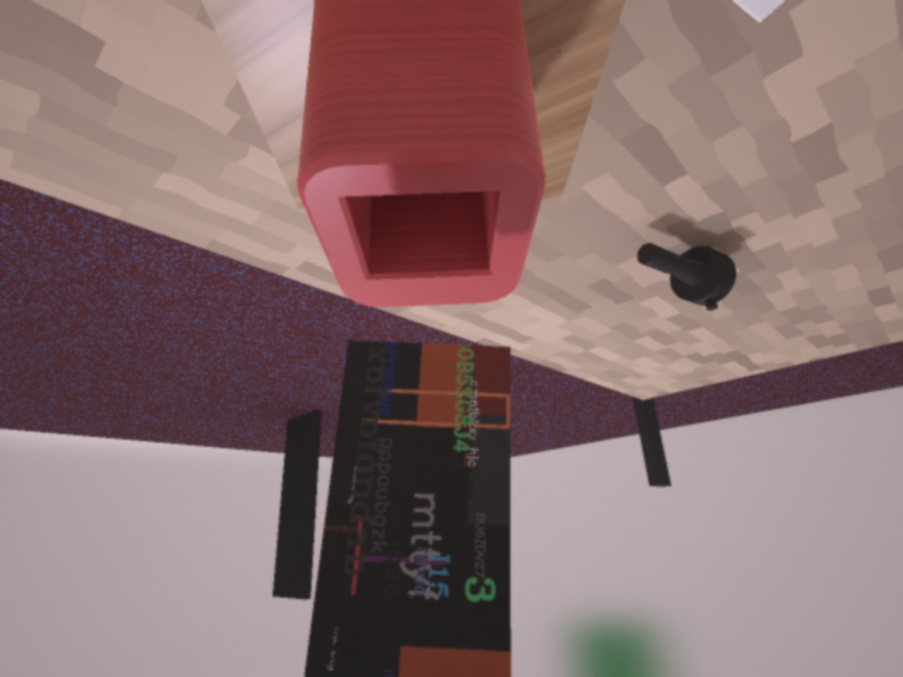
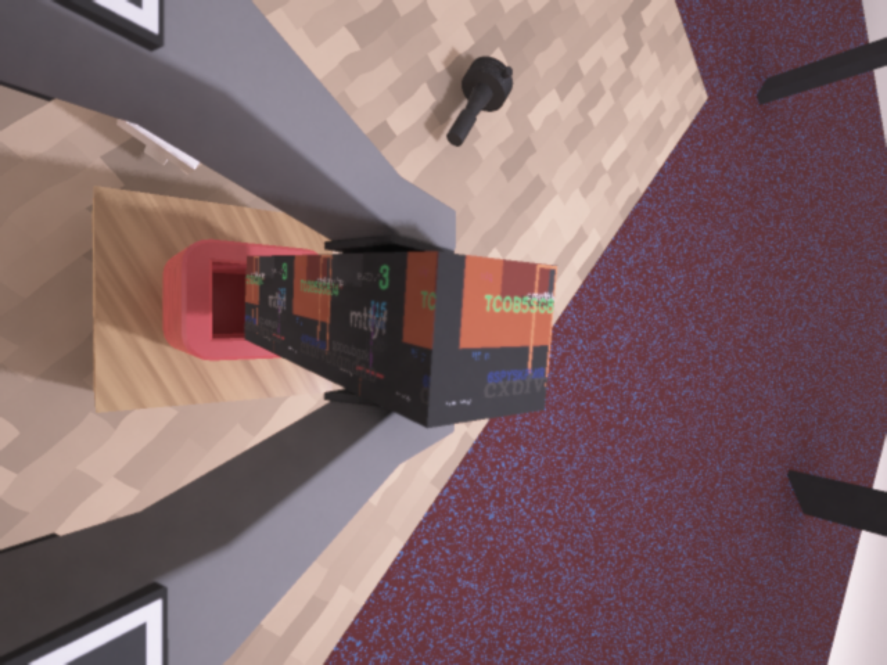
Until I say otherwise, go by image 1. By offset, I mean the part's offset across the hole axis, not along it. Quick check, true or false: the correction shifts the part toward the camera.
True
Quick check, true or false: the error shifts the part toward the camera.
False
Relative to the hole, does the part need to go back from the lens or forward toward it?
Forward toward the lens, 4 mm.
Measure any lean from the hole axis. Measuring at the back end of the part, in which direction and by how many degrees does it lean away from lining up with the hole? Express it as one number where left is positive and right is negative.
+5°
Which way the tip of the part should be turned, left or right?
It should be turned to the left.
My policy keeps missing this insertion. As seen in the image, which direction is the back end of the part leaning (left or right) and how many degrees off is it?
Left, 5 degrees
